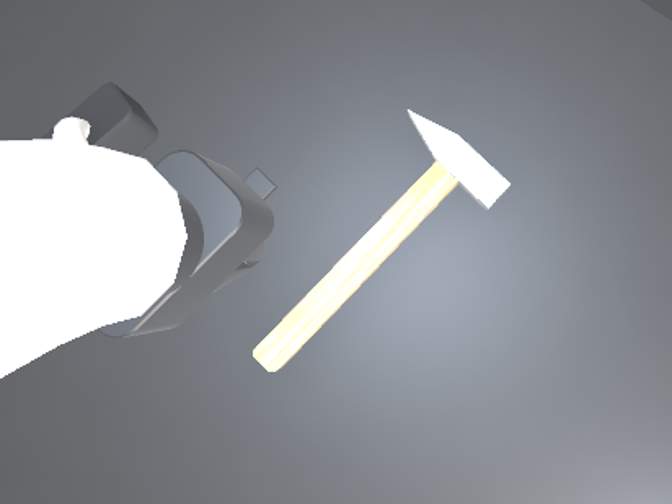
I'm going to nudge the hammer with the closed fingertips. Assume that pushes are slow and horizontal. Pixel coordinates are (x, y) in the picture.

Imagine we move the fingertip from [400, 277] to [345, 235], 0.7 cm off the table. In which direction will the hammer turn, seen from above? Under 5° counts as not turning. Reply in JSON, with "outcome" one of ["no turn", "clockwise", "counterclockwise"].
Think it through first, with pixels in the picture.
In the picture, it goes mostly left.
The center of mass is at [449, 175].
The push's line passes below the center of mass.
Pushing left, below the center of mass, turns it clockwise.
Answer: {"outcome": "clockwise"}
